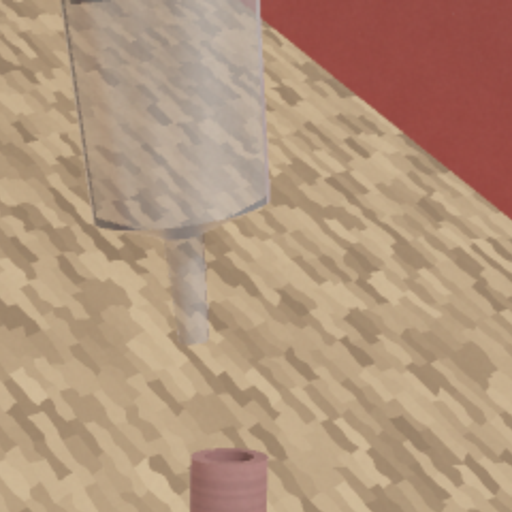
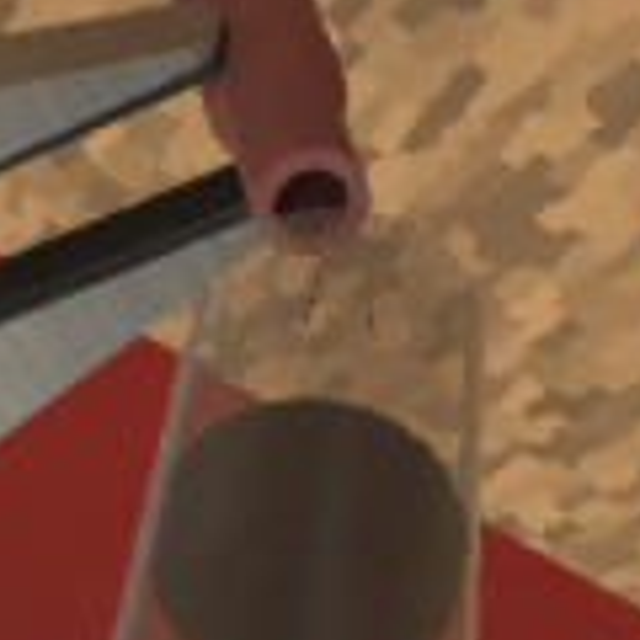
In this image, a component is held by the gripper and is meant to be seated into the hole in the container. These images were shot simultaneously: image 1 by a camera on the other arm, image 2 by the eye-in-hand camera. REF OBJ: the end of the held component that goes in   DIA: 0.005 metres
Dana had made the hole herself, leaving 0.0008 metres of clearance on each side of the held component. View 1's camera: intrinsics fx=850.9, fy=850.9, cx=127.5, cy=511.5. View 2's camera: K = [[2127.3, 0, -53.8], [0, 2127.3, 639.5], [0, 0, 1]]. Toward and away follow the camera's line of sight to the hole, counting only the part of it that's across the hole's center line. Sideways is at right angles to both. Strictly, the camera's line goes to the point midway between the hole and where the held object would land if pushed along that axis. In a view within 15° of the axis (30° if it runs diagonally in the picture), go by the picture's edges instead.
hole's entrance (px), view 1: (229, 456)
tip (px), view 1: (193, 339)
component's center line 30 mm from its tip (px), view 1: (167, 84)
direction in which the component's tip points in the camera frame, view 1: [0.14, 0.87, 0.48]
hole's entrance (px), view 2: (311, 204)
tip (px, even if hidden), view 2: (351, 231)
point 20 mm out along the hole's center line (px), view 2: (352, 325)
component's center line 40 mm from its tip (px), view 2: (309, 530)
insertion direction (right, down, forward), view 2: [-0.03, -0.63, 0.77]
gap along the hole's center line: 14.9 mm
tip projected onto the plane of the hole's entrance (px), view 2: (320, 145)
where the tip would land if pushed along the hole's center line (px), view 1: (193, 451)
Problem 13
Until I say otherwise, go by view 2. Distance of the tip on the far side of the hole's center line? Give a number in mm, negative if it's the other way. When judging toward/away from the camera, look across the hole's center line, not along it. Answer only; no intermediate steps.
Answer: -5.0
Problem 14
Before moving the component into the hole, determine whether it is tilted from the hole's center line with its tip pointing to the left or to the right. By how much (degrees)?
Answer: right, 13 degrees
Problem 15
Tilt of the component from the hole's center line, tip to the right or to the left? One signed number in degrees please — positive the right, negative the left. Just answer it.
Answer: +13
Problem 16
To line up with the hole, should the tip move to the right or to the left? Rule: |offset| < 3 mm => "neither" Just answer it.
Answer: neither
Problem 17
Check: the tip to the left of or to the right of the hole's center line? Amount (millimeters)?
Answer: right, 2.3 mm
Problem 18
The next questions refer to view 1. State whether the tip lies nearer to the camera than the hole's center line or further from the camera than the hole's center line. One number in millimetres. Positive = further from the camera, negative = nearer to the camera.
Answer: +2.6
